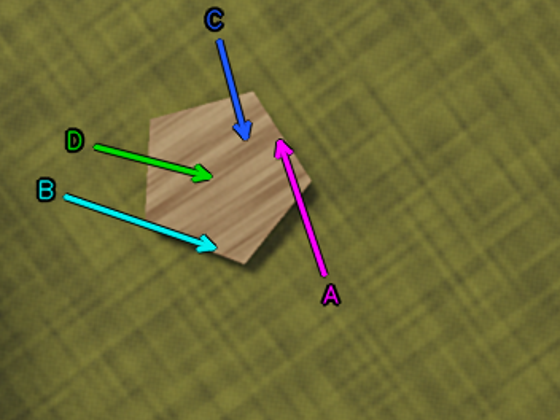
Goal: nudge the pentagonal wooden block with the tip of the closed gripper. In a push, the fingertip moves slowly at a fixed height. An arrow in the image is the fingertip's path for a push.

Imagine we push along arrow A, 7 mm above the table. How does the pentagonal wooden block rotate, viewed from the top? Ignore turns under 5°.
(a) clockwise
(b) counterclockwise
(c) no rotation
b
